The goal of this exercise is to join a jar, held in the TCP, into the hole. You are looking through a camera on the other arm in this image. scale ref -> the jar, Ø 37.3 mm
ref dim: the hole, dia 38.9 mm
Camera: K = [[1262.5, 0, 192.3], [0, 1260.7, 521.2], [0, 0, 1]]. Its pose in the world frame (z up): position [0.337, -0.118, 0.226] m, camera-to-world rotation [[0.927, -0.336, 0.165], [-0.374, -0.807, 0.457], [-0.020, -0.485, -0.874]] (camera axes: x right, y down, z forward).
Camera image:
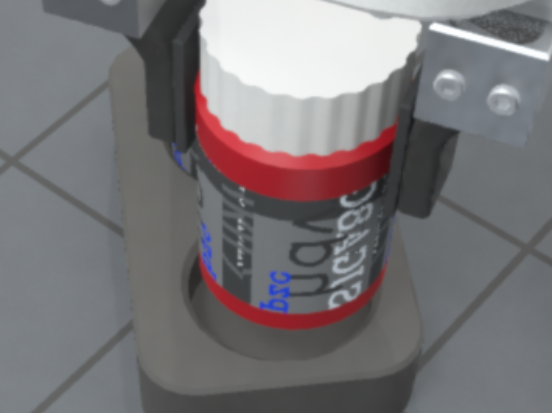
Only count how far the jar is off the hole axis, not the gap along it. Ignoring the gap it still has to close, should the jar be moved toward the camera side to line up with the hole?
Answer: No
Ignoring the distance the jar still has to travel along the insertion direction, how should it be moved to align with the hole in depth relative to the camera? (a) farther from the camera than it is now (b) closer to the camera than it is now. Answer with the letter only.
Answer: a
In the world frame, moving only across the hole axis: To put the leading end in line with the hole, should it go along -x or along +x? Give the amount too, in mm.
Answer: 0.6 mm -x
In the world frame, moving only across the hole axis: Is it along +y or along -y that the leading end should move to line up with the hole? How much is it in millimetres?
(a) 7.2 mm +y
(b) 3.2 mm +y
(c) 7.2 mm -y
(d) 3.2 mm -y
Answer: b
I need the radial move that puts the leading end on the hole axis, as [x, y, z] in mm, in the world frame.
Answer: [-0.6, 3.2, 0.0]
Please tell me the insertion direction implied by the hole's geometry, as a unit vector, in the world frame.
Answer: [0.00, 0.00, -1.00]
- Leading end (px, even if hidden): (292,261)
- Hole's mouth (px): (281,280)
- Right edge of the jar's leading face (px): (375,266)
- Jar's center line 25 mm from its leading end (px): (298,171)
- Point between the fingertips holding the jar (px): (297,157)
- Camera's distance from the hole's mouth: 26.8 cm
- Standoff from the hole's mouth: 9.0 mm
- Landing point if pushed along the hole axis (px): (290,290)
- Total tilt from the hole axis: 0 degrees
